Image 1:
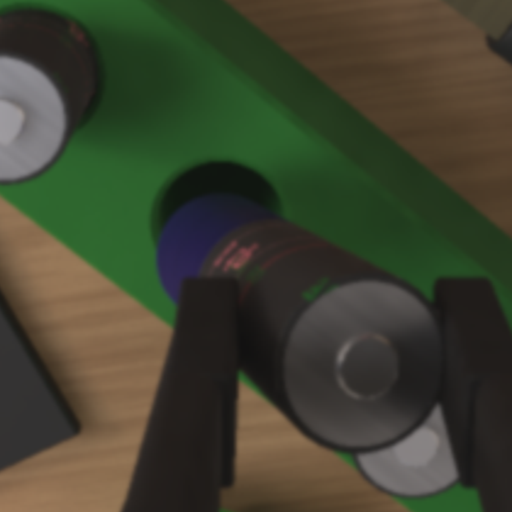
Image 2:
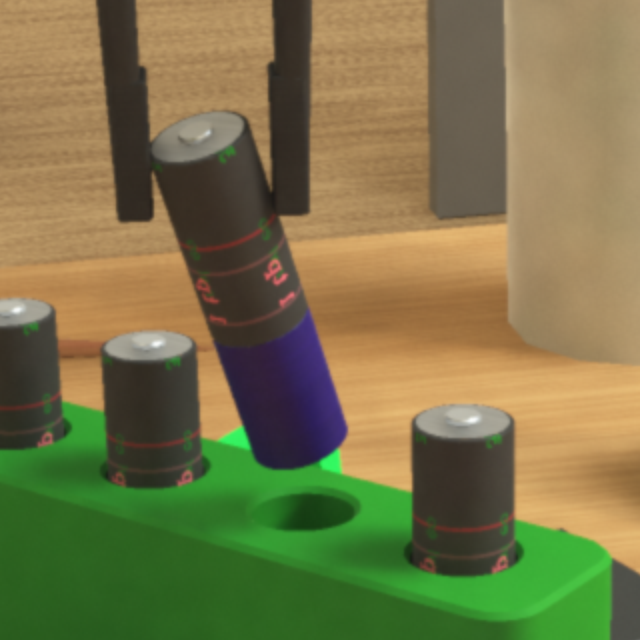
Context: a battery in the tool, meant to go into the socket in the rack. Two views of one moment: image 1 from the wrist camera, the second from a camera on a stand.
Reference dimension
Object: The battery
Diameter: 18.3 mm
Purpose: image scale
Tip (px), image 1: [218, 256]
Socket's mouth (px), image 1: [221, 223]
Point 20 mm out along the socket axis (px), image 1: [216, 272]
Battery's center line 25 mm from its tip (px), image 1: [262, 288]
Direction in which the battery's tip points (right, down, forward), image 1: [-0.25, -0.08, 0.96]
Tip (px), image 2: [300, 441]
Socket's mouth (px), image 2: [303, 508]
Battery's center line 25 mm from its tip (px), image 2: [262, 330]
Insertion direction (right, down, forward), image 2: [0.02, 0.92, 0.39]
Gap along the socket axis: 13 mm
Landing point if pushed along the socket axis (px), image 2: [302, 507]
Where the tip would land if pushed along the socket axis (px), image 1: [221, 225]
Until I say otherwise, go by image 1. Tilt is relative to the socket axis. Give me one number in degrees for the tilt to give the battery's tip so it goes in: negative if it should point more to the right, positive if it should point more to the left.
-14°
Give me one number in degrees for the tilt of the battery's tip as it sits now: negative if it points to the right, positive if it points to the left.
+14°
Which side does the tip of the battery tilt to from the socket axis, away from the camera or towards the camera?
Away
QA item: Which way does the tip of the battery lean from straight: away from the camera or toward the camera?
The tip leans 12° away from the camera.
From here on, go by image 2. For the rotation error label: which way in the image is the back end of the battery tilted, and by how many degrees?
Left, 14°
